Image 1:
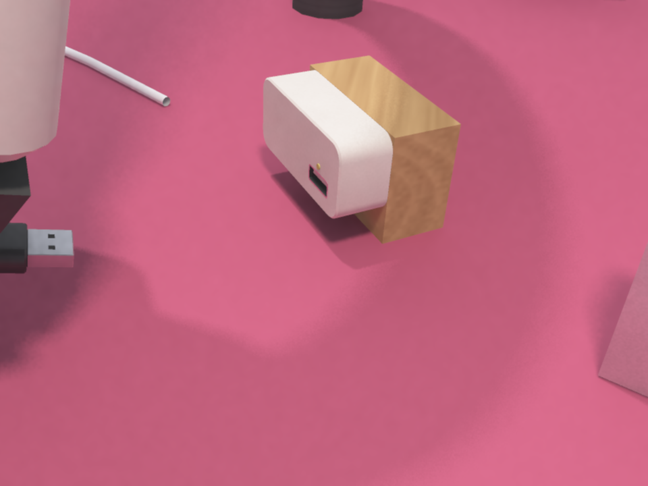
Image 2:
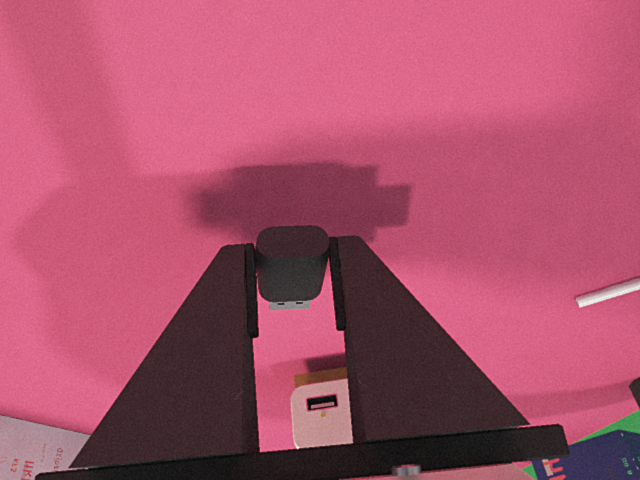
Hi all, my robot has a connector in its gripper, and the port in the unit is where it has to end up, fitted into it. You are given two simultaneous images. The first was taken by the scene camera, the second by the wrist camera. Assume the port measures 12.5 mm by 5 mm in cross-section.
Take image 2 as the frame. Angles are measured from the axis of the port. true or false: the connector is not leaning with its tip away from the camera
false
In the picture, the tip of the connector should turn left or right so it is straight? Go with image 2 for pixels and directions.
right
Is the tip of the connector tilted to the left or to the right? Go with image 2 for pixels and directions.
The tip is tilted to the left.
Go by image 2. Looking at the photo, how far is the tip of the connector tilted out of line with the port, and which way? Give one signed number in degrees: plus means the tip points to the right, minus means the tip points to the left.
-7°
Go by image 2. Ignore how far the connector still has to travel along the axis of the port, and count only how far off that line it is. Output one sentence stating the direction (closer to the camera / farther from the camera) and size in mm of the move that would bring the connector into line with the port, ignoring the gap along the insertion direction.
Move it 4.0 mm closer to the camera.
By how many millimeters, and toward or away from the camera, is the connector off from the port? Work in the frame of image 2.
4.0 mm away from the camera.
